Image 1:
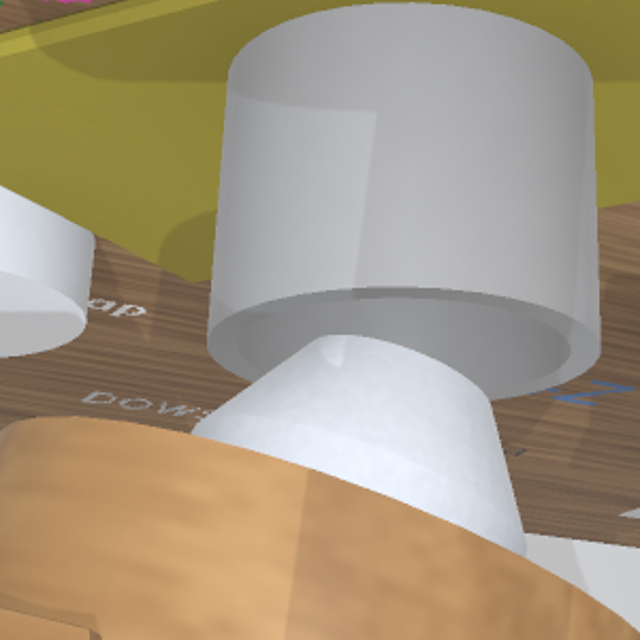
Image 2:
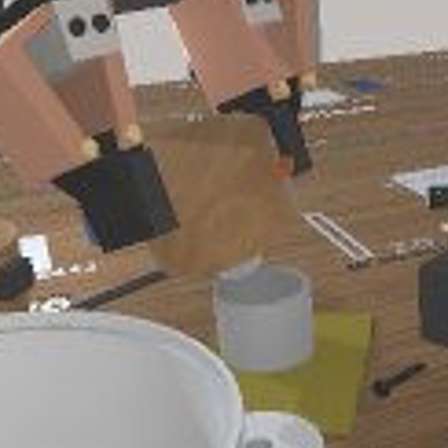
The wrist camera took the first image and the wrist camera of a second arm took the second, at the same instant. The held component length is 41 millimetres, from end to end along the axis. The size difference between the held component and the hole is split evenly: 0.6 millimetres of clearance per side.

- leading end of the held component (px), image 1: (399, 380)
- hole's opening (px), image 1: (404, 352)
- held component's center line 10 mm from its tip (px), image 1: (351, 512)
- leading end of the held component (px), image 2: (239, 265)
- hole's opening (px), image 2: (261, 284)
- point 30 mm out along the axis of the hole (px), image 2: (252, 193)
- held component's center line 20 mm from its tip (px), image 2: (217, 213)
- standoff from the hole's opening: 4.7 mm
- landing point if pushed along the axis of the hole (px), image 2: (240, 279)
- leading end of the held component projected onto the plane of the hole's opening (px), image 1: (401, 317)
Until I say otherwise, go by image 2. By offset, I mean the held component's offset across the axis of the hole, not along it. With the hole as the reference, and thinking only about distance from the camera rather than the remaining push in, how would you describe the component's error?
Further from the camera than the target
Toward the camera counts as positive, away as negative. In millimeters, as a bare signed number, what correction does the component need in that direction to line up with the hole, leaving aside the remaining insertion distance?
5.8
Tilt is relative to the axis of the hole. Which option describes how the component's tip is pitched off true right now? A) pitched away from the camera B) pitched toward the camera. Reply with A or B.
A
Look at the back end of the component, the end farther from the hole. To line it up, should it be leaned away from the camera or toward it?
Away
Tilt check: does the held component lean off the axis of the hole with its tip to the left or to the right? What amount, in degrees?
15.0 deg right
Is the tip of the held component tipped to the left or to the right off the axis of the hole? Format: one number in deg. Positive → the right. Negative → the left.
15.0
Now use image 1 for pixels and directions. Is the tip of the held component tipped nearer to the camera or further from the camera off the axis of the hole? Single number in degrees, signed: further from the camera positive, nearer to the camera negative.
3.5
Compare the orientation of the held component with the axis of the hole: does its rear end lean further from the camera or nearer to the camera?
nearer
